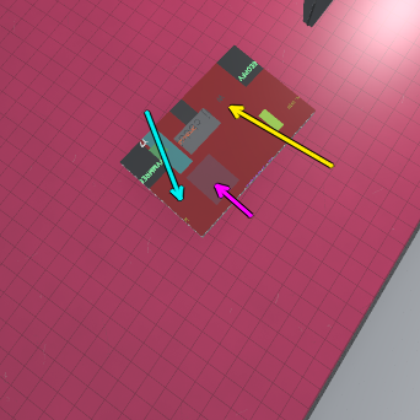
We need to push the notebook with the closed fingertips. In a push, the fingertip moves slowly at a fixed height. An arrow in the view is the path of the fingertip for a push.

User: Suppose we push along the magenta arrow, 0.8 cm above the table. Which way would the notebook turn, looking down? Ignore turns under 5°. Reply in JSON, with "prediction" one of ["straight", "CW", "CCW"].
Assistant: {"prediction": "CW"}
